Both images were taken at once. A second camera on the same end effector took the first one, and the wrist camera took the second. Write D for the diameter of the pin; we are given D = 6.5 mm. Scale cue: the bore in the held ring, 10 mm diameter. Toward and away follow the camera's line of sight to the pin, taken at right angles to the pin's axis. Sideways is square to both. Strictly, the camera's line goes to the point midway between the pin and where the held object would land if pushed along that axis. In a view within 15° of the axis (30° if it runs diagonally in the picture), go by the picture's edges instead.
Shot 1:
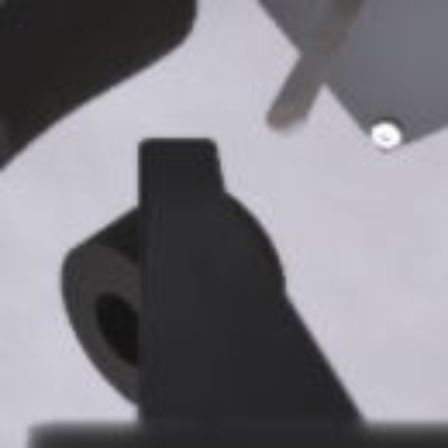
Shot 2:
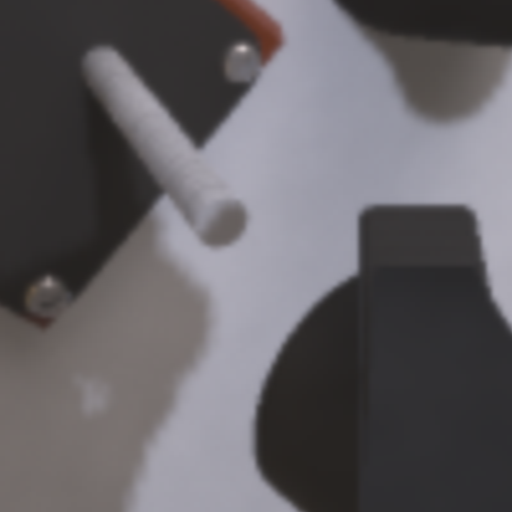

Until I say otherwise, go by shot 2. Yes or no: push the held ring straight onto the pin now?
No. Swing the held ring's rear end 14° left and 12° closer to the camera, pivoting on its leading end. Then guide it straight on.
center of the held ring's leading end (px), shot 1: [216, 255]
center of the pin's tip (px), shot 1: [284, 121]
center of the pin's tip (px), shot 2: [221, 223]
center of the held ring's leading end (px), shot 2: [346, 379]
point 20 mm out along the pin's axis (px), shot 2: [288, 310]
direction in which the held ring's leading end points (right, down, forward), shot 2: [-0.69, -0.29, 0.66]
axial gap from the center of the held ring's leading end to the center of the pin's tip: 33.7 mm
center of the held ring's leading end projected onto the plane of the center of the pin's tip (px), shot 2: [221, 217]
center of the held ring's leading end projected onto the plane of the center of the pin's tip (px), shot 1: [283, 125]
